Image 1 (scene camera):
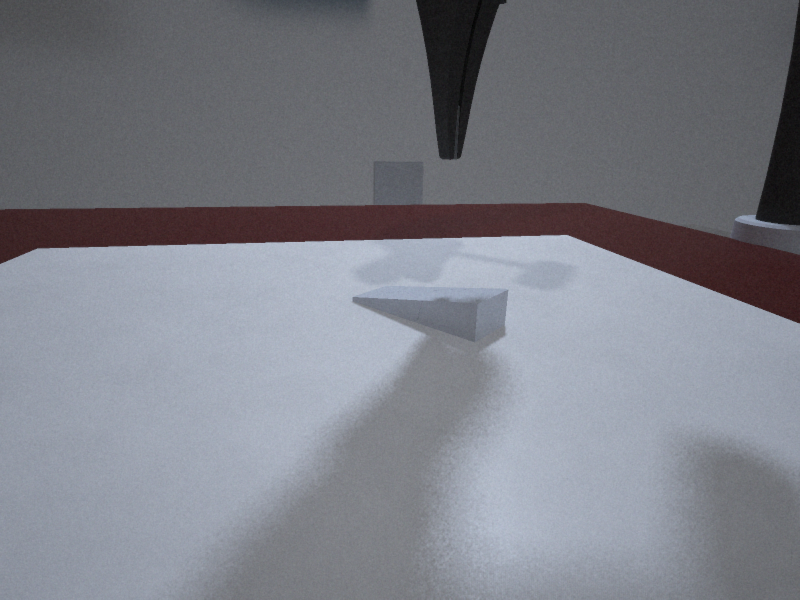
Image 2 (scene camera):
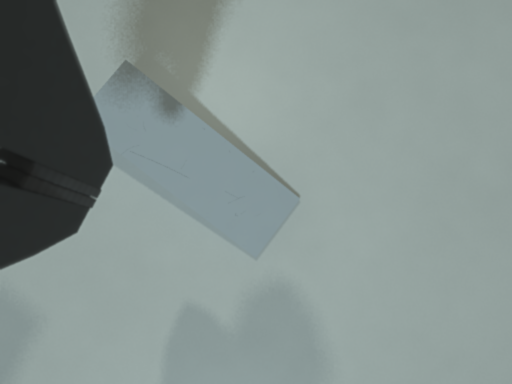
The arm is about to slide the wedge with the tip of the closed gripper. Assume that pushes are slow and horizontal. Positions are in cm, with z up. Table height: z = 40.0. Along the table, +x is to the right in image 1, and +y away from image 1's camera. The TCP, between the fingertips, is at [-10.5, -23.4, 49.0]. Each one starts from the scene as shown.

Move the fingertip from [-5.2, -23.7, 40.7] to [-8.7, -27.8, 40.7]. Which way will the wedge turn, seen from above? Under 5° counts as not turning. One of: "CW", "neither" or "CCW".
CW

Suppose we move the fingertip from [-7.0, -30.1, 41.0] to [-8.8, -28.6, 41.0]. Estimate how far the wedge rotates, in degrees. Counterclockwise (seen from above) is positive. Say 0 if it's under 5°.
0

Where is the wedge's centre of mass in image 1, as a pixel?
[440, 305]

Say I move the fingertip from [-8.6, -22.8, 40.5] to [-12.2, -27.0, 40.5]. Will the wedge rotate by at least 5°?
Yes

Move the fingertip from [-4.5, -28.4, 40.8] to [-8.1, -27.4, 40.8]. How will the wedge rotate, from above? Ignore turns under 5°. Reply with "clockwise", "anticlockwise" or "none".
none

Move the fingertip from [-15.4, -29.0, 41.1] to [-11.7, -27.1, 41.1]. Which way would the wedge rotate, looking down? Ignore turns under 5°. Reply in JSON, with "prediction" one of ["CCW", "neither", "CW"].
{"prediction": "neither"}
